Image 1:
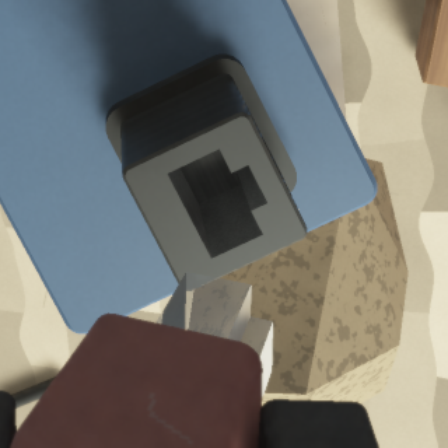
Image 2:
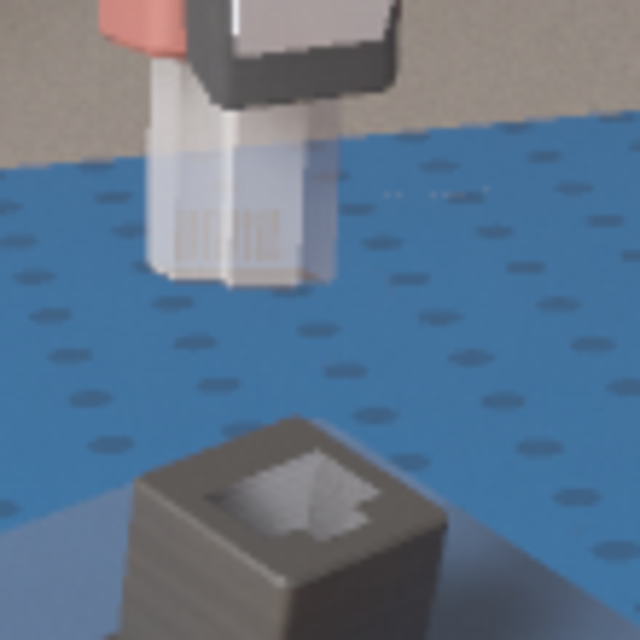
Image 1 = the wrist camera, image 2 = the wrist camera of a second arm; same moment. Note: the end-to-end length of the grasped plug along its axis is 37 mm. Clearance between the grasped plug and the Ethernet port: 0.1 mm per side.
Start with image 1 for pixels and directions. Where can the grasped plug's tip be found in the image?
(217, 332)
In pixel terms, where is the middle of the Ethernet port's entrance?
(215, 204)
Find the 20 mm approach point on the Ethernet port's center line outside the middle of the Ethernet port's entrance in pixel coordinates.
(239, 294)
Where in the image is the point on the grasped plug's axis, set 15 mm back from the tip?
(176, 422)
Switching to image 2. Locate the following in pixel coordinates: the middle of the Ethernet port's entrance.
(293, 494)
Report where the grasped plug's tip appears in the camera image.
(240, 275)
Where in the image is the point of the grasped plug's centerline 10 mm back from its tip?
(244, 128)
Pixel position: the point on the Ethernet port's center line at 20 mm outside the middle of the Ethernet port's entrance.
(328, 250)
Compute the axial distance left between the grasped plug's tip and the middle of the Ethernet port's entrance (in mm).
17.2 mm
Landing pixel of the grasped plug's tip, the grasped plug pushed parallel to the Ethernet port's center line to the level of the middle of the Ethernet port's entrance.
(213, 485)
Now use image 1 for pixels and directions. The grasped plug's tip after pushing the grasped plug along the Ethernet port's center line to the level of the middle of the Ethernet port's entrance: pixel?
(200, 248)
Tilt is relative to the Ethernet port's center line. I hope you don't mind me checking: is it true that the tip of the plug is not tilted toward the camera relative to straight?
Yes
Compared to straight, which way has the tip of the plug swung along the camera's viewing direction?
Away from the camera
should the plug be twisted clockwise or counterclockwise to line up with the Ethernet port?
counterclockwise
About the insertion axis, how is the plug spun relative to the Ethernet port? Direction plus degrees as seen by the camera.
CW 27°
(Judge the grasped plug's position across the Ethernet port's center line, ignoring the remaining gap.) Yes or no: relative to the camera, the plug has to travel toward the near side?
Yes
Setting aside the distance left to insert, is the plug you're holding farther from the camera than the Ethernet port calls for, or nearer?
Farther
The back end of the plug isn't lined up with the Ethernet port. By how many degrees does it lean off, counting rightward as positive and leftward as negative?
-20°
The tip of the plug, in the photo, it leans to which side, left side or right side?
right
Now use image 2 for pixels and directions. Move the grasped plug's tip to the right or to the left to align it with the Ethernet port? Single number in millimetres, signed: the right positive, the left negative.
5.8
